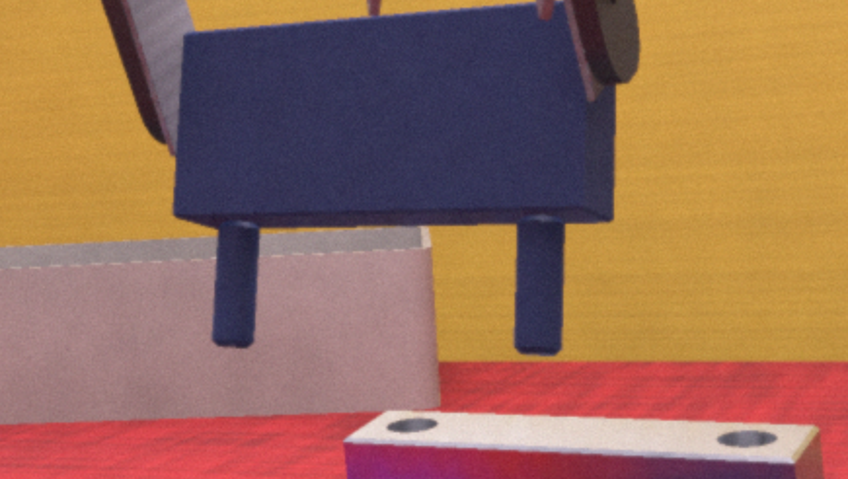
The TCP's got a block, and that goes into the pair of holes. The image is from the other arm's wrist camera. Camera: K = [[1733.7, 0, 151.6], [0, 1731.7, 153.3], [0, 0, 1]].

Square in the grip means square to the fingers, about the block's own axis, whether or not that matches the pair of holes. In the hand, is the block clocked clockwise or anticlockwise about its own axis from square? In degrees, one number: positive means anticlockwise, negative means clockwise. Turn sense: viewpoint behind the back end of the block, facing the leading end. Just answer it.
1

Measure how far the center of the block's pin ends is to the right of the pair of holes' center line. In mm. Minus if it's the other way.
-18.4

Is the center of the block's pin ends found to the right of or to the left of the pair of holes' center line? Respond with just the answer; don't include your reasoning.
left

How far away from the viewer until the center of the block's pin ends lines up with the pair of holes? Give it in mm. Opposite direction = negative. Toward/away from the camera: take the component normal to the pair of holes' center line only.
-3.9

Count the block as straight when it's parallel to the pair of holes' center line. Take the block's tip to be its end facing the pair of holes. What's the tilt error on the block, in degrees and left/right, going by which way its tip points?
8° left

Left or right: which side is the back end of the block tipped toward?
Right

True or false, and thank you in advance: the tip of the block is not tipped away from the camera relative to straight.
True

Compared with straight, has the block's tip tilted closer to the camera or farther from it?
Closer to the camera.

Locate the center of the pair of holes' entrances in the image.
[570, 431]

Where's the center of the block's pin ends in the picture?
[377, 350]

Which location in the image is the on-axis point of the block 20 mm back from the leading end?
[385, 160]

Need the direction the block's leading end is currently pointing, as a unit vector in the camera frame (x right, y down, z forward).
[-0.06, 0.98, -0.17]

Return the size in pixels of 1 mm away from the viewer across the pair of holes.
2.9

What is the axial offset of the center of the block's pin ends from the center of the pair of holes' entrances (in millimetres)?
9.0 mm

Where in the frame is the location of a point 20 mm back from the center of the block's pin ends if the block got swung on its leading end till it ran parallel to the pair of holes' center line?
[355, 160]

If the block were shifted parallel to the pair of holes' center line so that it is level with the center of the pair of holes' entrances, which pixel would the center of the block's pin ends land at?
[386, 435]

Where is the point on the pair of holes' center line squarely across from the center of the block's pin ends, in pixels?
[561, 343]

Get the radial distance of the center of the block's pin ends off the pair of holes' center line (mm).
18.8 mm
